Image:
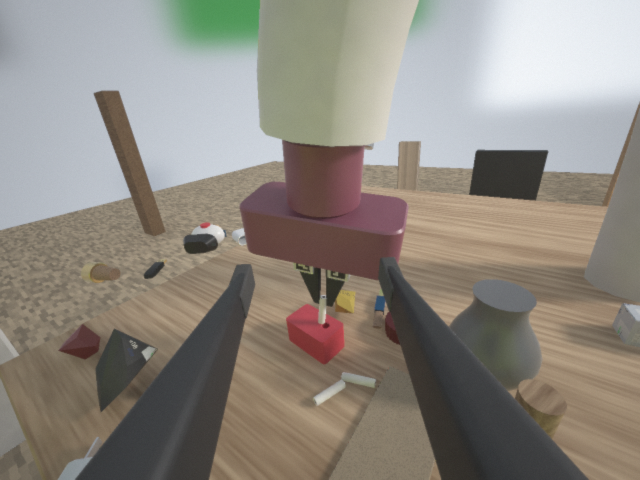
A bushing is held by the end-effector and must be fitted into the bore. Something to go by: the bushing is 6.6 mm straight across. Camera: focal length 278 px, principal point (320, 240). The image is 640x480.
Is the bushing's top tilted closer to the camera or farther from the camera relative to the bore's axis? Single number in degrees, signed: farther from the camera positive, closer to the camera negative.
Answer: 3.0
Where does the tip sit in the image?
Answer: (321, 321)
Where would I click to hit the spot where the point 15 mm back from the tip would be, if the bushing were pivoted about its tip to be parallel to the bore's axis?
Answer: (320, 308)
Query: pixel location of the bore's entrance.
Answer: (325, 325)
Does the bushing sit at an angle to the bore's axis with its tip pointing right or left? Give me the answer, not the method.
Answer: left
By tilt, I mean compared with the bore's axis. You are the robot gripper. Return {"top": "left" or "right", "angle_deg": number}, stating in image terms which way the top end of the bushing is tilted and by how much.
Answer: {"top": "right", "angle_deg": 8.6}
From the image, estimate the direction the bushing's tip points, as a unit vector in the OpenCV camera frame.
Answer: [-0.07, 0.93, 0.36]
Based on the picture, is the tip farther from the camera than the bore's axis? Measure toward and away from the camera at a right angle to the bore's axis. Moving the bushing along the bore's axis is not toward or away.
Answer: yes
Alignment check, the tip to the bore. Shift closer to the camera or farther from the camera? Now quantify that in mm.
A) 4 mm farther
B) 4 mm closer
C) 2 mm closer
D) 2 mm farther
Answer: B
